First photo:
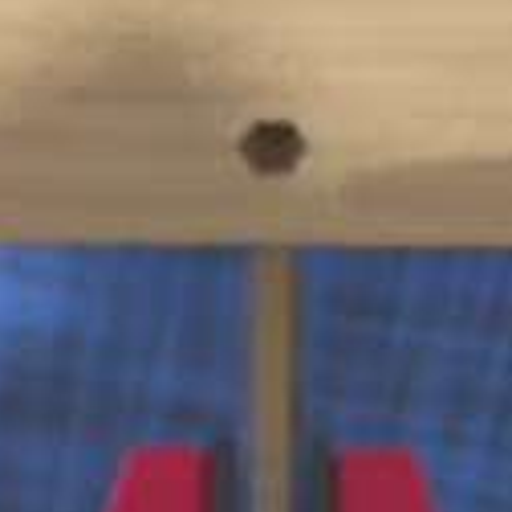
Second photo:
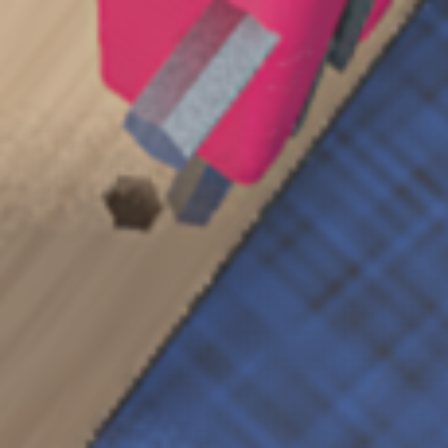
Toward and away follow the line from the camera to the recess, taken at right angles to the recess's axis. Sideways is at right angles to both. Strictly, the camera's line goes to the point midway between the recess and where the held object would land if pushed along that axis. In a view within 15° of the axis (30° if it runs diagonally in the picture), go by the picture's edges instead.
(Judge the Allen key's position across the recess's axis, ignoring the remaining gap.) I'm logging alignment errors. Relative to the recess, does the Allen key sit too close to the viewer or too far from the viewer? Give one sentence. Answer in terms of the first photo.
It sits too far from the viewer.
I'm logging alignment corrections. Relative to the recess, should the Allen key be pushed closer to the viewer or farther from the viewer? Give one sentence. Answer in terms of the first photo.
It should be pushed closer to the viewer.
